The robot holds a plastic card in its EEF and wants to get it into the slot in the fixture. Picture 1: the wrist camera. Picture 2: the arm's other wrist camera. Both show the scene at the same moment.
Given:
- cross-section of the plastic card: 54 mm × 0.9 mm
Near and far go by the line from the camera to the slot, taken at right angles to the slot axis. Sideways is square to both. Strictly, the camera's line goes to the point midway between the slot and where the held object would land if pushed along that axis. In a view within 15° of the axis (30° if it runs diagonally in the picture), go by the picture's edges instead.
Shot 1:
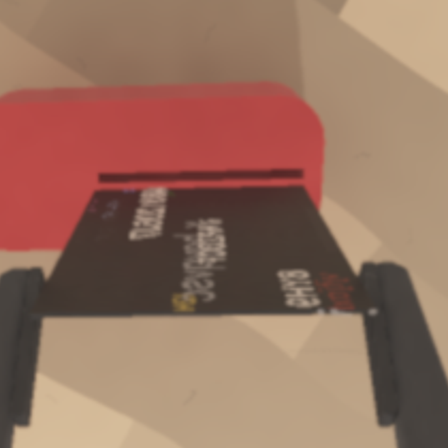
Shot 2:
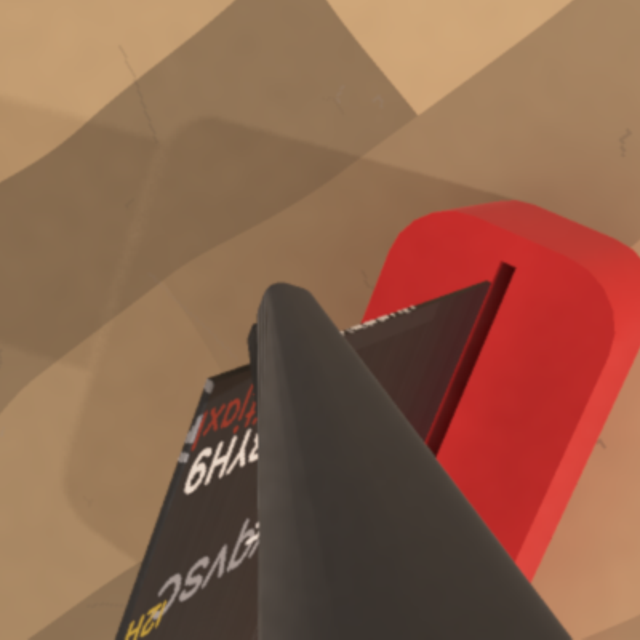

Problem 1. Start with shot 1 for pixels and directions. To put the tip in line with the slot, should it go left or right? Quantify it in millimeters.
0.4 mm right
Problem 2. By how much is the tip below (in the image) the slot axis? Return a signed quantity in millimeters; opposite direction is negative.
0.9
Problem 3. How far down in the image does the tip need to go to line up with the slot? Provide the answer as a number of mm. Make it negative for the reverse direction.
-0.9
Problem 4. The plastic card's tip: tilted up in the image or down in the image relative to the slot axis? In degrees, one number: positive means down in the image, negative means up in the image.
0
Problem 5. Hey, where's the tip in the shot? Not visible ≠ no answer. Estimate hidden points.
(198, 188)
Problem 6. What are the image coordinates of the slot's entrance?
(199, 176)
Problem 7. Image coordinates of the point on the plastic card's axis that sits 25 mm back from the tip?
(198, 213)
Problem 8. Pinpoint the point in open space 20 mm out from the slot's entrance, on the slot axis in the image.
(200, 193)
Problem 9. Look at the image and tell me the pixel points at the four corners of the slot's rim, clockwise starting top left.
(97, 173), (304, 168), (303, 178), (98, 183)
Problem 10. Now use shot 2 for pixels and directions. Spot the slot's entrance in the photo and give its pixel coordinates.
(448, 408)
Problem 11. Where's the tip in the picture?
(428, 427)
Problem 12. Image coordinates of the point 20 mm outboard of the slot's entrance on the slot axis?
(405, 434)
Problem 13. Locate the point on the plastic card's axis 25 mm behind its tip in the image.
(368, 464)
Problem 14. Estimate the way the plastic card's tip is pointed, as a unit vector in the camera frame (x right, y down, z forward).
[0.54, -0.05, 0.84]
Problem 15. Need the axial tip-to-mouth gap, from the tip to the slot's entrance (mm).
11.3
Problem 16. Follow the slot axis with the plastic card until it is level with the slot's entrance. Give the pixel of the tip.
(451, 412)
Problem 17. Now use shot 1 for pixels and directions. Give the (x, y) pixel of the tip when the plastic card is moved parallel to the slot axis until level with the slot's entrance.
(198, 179)
